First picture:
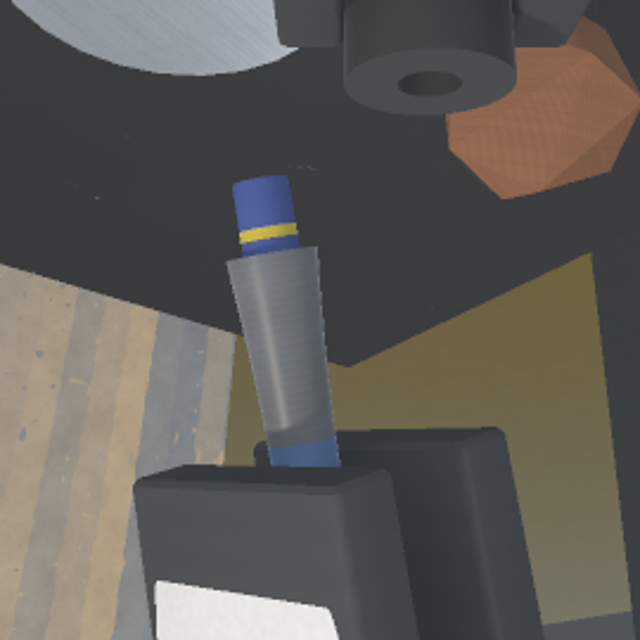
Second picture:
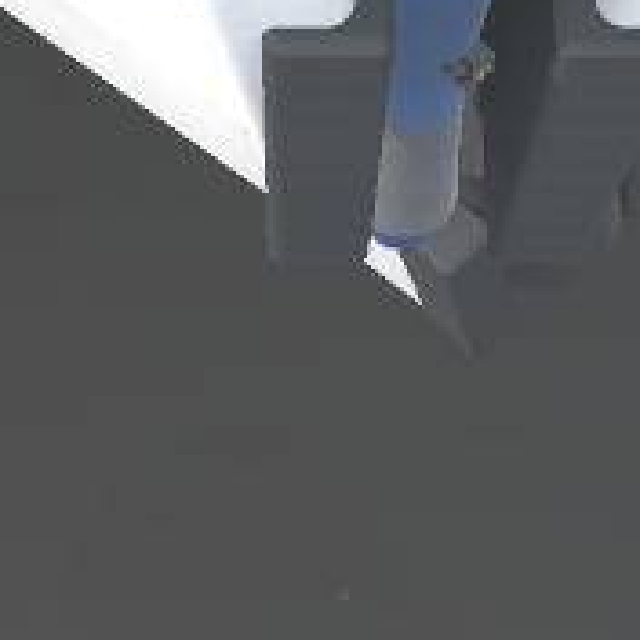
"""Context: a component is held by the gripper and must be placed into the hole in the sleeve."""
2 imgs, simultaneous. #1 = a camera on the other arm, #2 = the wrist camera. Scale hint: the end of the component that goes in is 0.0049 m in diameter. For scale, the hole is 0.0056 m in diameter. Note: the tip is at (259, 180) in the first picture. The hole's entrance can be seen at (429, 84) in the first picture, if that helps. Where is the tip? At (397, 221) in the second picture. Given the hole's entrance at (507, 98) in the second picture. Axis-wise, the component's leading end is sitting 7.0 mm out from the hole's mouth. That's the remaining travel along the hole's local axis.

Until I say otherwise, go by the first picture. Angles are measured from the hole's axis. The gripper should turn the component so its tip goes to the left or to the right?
So the tip goes to the right.
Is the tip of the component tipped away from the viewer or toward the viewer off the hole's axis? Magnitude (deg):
Toward, 12 degrees
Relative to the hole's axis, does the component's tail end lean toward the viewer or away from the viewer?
Away
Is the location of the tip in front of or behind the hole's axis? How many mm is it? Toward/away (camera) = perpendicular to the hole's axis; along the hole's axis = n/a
Behind, 5 mm
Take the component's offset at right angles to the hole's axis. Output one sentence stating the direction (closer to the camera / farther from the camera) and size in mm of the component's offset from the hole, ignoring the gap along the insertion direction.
The component is 5 mm farther from the camera.
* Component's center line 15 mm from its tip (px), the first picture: (288, 354)
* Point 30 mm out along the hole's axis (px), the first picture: (444, 455)
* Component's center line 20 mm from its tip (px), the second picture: (417, 102)
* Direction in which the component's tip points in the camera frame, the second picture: [-0.02, 0.29, 0.96]
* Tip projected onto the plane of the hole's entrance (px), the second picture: (415, 256)
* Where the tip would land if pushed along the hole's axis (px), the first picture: (261, 105)
